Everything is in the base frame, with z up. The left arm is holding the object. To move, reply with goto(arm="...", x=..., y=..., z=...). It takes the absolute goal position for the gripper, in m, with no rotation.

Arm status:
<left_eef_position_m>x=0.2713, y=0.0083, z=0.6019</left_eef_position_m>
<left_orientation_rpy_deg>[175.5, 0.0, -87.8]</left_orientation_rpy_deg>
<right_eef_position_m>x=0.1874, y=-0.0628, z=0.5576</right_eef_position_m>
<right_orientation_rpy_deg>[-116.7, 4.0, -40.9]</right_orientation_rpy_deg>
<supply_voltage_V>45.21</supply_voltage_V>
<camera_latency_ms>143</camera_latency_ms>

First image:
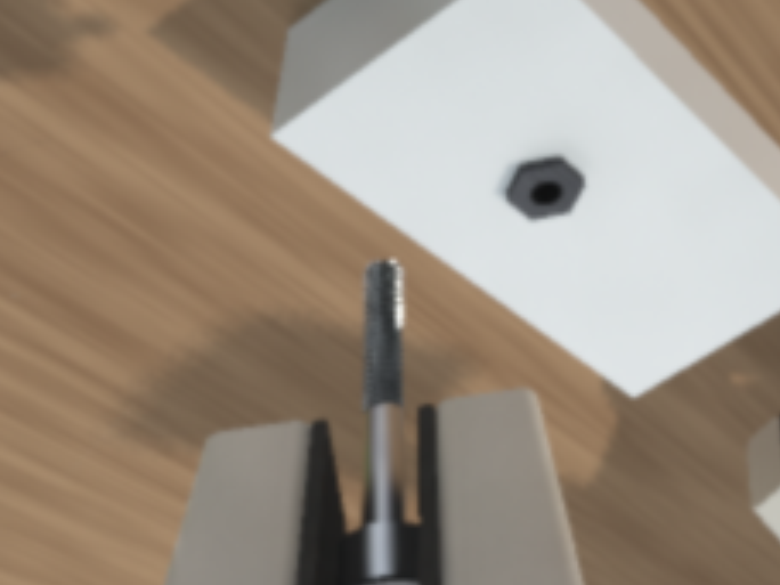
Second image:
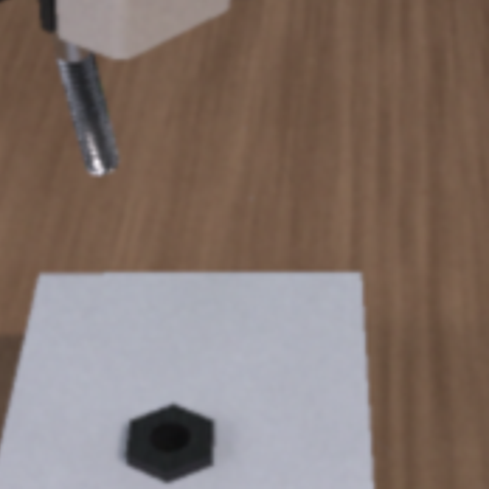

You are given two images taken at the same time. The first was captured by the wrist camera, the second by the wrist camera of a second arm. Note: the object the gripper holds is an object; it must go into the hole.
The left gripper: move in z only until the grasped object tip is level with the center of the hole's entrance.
goto(arm="left", x=0.2713, y=0.0083, z=0.5824)
